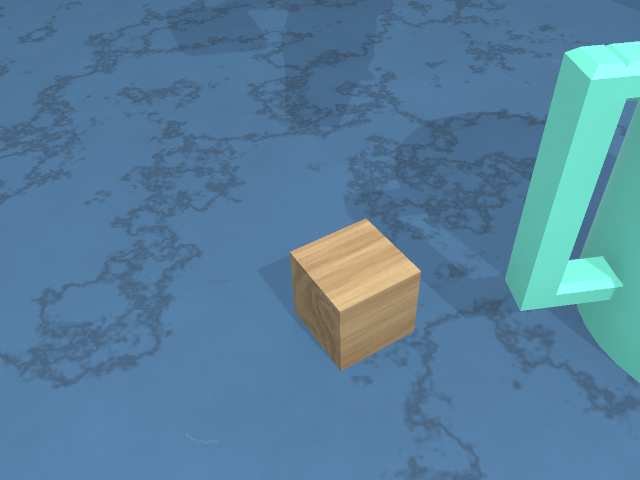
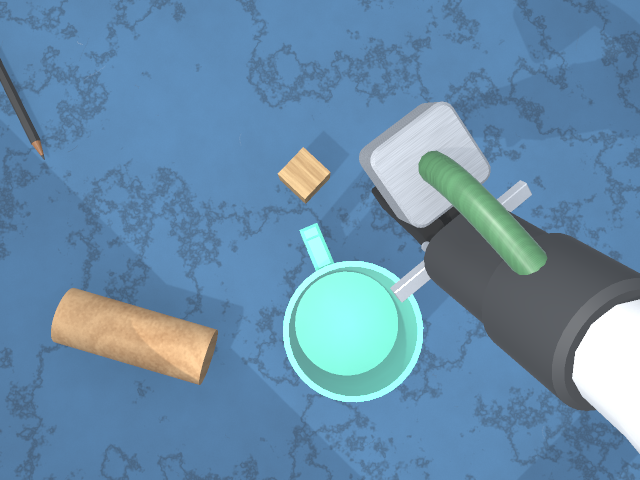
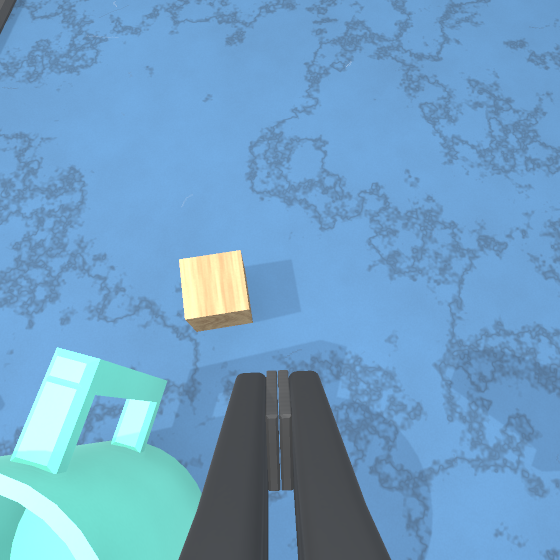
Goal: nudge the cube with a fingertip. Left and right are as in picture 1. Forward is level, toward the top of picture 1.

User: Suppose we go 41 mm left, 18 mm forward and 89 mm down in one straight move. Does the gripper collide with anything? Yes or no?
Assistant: No
